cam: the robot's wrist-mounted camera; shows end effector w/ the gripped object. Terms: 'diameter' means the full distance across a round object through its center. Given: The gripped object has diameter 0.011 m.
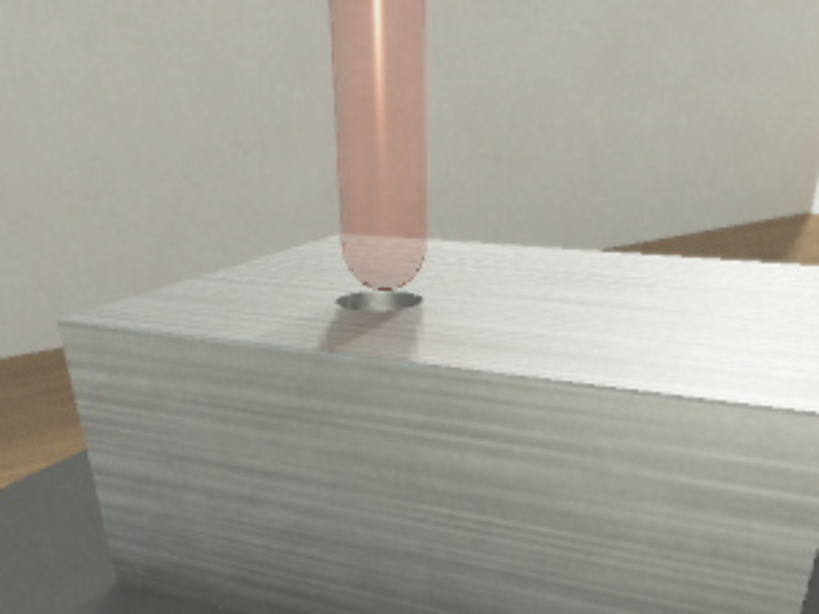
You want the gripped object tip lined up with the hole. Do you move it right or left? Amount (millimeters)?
Left, 1 mm
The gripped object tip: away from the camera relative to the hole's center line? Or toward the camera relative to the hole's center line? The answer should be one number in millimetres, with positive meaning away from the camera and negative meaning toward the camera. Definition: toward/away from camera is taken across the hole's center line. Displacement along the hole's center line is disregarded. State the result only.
1
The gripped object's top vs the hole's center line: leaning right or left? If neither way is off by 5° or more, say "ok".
ok
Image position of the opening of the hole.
(379, 300)
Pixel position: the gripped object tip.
(385, 289)
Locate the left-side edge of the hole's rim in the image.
(335, 301)
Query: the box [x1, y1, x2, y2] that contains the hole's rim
[335, 290, 423, 310]
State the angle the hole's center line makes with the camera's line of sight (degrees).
78°
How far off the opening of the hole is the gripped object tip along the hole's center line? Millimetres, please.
1 mm
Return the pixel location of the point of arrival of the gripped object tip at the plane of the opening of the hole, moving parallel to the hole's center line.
(385, 298)
